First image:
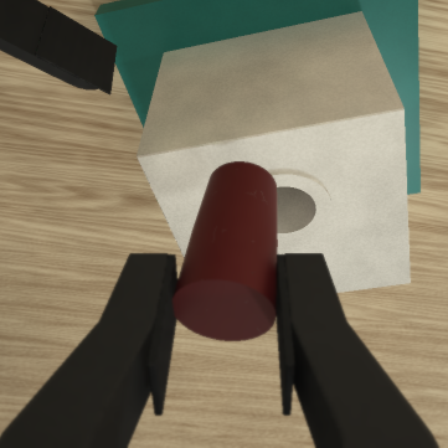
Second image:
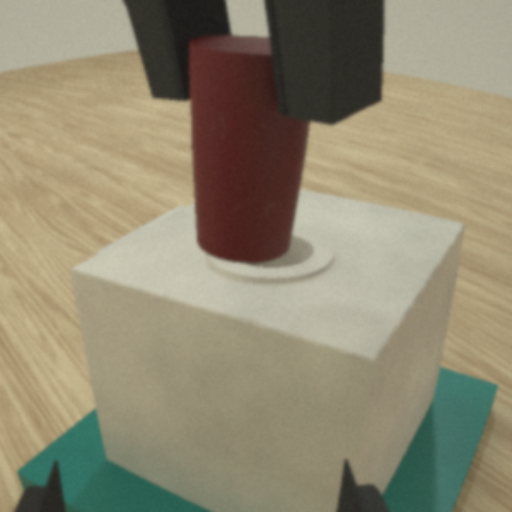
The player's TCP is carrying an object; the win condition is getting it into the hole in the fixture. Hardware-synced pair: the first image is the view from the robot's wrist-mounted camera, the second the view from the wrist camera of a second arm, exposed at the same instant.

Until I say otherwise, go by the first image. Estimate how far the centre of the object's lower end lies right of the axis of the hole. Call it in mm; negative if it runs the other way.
-11.4
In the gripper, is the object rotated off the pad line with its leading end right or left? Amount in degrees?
right, 6°
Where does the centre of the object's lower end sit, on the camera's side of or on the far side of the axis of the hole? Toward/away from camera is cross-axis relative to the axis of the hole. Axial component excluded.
camera's side
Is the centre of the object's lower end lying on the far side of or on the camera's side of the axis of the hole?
camera's side
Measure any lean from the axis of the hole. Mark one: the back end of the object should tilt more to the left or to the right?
right
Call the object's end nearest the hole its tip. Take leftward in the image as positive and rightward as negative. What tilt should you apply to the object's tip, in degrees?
6°
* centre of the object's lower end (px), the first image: (242, 187)
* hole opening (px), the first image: (282, 211)
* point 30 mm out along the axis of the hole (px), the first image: (289, 290)
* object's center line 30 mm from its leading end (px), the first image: (228, 279)
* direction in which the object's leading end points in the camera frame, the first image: [0.10, -0.62, 0.78]
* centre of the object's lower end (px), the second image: (243, 240)
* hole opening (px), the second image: (270, 249)
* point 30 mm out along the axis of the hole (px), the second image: (270, 128)
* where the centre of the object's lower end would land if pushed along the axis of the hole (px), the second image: (244, 298)
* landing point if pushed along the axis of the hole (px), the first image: (242, 156)
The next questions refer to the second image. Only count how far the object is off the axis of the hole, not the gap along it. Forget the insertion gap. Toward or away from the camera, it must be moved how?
Away from the camera
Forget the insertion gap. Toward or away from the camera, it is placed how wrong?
Too much toward the camera
